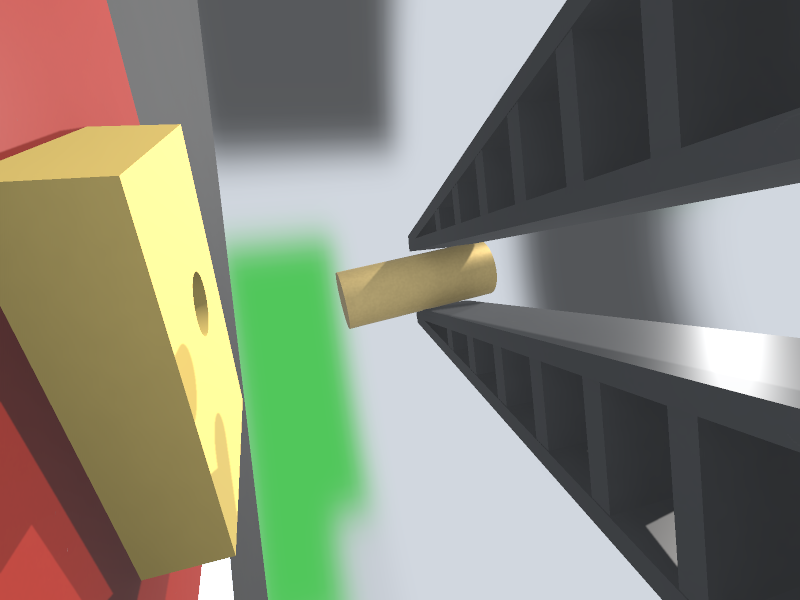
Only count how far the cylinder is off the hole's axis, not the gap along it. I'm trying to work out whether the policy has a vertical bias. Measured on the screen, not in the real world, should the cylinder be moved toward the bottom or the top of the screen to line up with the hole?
Top
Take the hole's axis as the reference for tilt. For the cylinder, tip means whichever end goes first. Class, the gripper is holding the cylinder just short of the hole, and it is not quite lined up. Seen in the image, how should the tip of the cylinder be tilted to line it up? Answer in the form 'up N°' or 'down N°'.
up 6°
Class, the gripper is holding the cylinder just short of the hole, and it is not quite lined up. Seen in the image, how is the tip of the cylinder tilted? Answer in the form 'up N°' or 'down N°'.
down 6°
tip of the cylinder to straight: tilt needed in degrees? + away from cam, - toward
-2°
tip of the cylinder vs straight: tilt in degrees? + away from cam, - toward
+2°
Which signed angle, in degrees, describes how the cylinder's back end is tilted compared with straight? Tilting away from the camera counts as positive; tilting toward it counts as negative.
-2°
